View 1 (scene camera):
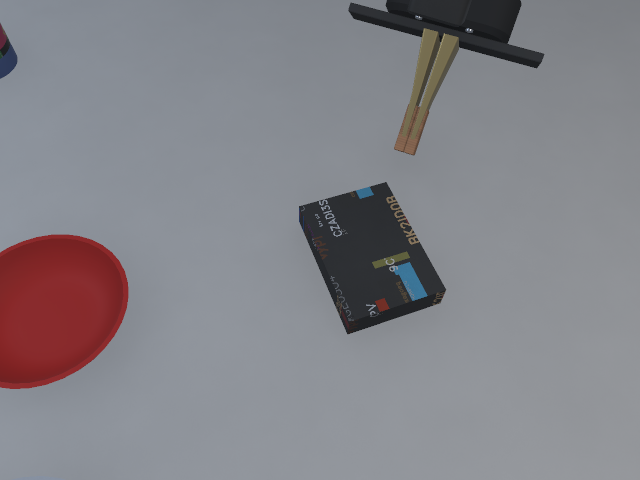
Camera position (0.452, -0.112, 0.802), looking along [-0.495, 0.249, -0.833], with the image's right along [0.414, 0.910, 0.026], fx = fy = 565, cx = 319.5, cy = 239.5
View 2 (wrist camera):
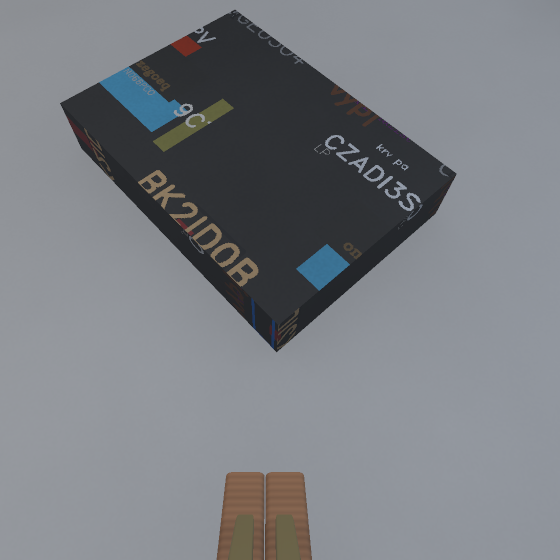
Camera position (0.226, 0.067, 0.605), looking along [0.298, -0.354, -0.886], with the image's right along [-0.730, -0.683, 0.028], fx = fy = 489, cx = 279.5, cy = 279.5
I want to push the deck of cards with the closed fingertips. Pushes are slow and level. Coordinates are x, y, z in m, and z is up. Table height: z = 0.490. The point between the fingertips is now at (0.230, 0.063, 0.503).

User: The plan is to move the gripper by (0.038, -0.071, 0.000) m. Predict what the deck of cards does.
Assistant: It slides, and turns counterclockwise by about 25° (seen from above).

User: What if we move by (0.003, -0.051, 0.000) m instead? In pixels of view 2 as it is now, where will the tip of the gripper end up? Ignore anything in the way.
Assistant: (410, 316)

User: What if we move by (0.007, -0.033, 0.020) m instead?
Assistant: (362, 322)
